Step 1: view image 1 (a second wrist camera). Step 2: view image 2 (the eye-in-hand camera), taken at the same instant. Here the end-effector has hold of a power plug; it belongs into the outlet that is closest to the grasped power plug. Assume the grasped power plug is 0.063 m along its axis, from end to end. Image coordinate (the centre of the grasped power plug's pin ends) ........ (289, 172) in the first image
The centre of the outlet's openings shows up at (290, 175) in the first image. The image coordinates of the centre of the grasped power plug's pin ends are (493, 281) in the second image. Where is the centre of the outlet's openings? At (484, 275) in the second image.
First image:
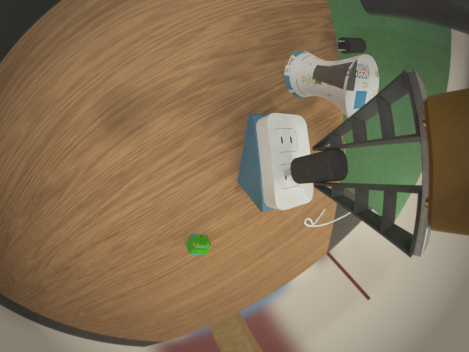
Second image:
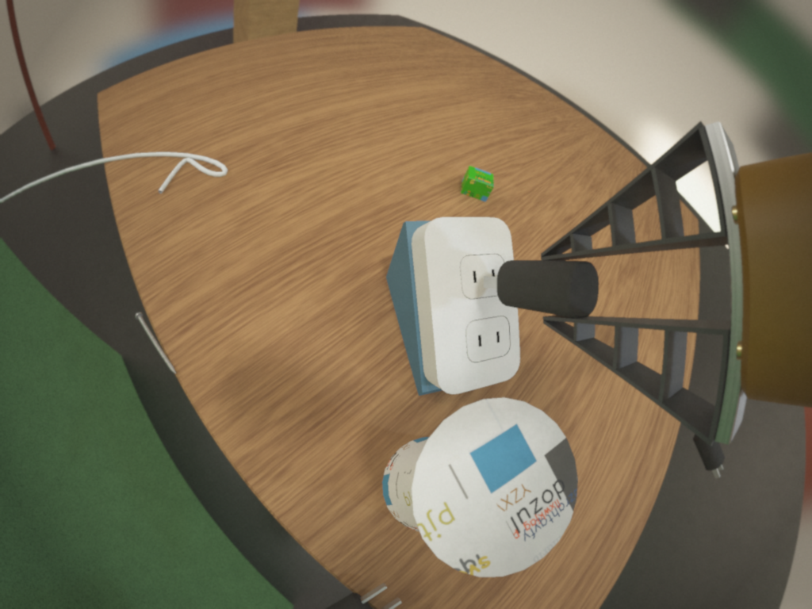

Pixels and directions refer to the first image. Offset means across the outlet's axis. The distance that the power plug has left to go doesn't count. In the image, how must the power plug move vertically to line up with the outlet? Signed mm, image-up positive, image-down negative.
-3 mm

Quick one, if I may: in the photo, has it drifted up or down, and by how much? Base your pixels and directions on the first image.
Up, 3 mm

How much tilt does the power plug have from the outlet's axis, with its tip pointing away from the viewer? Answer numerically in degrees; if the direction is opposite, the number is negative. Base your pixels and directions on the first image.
+5

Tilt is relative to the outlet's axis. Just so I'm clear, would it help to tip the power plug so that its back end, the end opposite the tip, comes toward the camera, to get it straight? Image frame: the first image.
No

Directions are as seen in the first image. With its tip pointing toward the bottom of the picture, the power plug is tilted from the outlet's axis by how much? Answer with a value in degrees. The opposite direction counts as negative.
+4

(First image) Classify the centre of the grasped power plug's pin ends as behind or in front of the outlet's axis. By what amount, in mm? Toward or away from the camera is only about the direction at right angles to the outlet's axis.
In front, 4 mm
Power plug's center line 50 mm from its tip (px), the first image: (327, 166)
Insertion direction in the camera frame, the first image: [-0.44, 0.02, 0.90]
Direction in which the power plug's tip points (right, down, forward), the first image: [-0.35, 0.10, 0.93]
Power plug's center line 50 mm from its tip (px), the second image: (562, 287)
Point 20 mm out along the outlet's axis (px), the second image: (505, 274)
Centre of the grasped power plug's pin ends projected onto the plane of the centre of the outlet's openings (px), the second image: (490, 281)
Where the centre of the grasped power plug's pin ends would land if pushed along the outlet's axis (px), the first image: (287, 172)

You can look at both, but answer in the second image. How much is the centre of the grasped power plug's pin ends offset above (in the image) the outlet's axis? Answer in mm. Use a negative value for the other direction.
-3

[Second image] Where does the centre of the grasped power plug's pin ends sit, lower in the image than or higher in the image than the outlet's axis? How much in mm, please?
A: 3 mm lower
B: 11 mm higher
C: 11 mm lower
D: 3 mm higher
A
